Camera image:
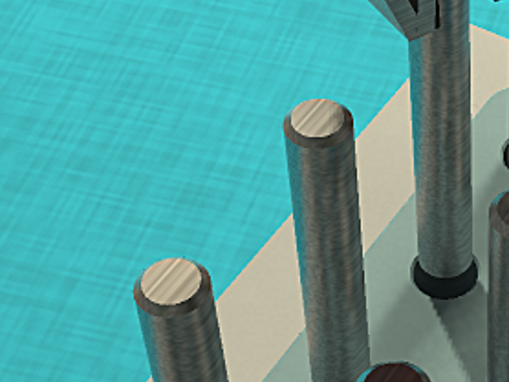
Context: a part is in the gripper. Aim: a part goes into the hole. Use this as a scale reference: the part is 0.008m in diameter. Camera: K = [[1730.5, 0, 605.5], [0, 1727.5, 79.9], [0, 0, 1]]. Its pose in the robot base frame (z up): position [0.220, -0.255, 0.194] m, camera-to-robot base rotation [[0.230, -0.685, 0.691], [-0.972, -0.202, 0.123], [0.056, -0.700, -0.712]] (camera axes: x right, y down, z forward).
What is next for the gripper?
It's lined up and straight, so guide it straight in.

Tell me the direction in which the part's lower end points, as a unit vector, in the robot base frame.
[0.00, -0.01, -1.00]

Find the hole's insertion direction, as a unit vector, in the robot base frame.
[0.00, 0.00, -1.00]

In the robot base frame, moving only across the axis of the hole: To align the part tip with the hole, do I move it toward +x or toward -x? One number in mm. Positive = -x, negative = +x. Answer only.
0

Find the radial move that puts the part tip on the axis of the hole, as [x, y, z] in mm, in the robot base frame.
[-0.2, 0.0, 0.0]

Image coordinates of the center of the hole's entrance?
(445, 271)

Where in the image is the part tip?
(445, 260)

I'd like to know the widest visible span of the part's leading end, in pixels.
41 px

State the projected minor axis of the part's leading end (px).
32 px

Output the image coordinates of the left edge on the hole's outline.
(412, 272)

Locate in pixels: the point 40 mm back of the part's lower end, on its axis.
(439, 69)

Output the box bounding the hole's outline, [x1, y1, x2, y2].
[412, 246, 477, 297]

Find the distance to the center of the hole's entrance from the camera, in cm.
25.9 cm

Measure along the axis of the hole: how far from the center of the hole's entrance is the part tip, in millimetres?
2 mm

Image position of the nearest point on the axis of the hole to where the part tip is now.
(445, 261)

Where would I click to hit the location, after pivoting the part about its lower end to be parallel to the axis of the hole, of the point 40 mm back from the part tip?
(442, 69)

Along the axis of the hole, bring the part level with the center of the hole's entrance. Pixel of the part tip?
(445, 270)
